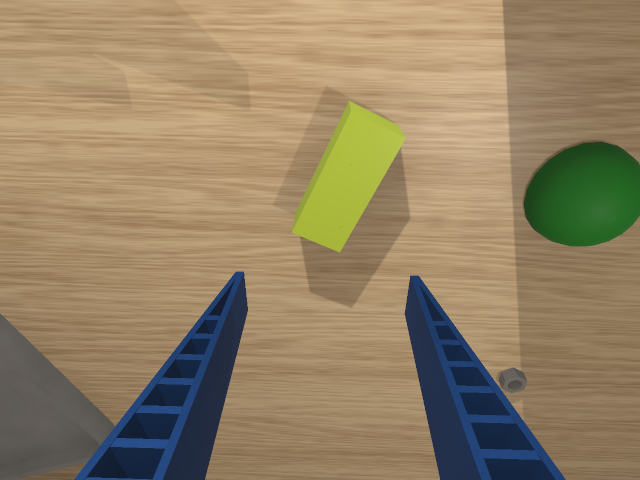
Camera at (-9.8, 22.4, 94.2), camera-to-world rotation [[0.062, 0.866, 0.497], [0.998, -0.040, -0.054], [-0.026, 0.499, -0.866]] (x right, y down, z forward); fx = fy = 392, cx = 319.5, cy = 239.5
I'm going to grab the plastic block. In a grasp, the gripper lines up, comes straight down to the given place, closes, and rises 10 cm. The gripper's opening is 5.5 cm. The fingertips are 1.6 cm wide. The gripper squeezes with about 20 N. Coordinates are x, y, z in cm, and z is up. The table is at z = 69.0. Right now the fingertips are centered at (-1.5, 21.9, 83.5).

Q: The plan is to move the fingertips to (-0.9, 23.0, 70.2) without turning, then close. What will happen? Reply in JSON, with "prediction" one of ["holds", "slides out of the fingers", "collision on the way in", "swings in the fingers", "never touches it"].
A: {"prediction": "holds"}
